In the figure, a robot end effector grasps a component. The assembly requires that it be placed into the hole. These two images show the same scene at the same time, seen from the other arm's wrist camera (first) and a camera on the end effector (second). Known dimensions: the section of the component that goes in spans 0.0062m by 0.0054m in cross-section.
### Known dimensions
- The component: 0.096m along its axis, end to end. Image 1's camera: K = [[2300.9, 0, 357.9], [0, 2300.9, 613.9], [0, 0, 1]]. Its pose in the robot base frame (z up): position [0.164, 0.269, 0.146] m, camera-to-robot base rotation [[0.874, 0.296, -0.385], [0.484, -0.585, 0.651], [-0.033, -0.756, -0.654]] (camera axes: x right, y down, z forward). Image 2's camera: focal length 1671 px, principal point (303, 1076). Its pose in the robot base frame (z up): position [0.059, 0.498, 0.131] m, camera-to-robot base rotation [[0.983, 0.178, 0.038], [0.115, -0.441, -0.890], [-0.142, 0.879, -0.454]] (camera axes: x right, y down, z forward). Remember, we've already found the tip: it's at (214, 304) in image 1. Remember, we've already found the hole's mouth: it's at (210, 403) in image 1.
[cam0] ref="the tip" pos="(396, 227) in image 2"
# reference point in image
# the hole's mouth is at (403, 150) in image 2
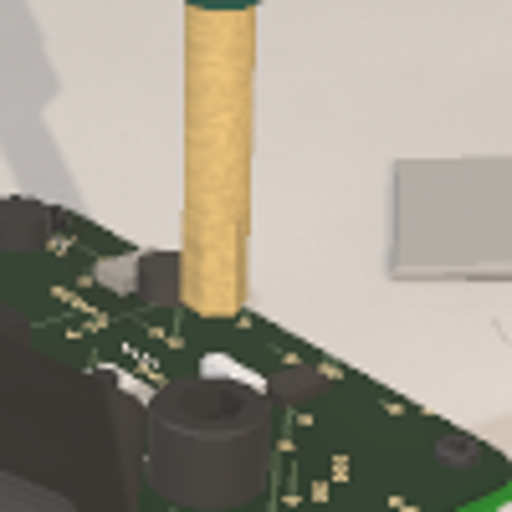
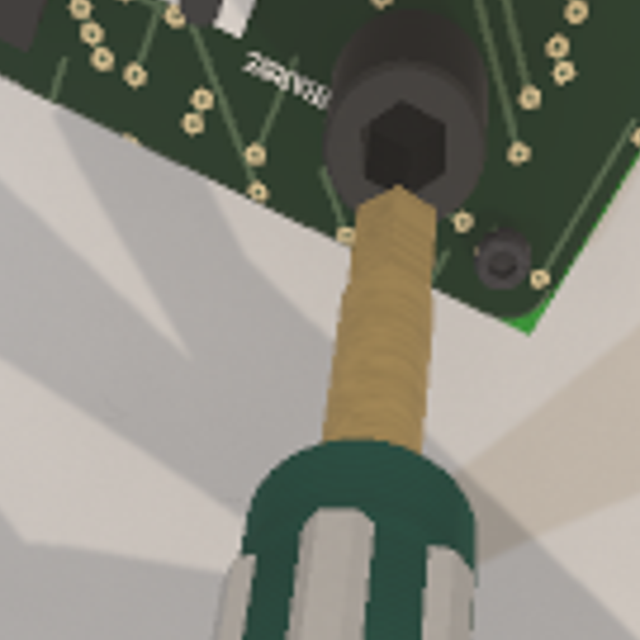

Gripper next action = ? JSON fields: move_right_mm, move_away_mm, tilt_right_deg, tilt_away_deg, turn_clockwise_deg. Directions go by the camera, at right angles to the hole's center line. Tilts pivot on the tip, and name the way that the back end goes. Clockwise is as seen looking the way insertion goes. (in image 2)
{"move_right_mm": 0.0, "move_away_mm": 0.0, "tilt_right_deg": 1, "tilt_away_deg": -2, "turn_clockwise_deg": -6}

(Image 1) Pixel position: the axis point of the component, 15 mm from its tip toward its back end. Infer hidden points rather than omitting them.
(217, 157)

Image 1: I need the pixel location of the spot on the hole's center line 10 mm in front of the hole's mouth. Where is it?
(214, 311)

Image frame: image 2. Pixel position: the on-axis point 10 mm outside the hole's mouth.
(397, 221)

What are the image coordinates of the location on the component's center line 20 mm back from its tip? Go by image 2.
(376, 401)

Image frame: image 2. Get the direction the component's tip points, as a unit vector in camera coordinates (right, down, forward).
[0.09, -0.83, 0.55]

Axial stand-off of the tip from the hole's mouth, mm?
10.8 mm

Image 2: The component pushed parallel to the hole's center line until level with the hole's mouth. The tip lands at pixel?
(403, 150)

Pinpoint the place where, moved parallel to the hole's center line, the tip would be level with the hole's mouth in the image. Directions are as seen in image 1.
(210, 403)
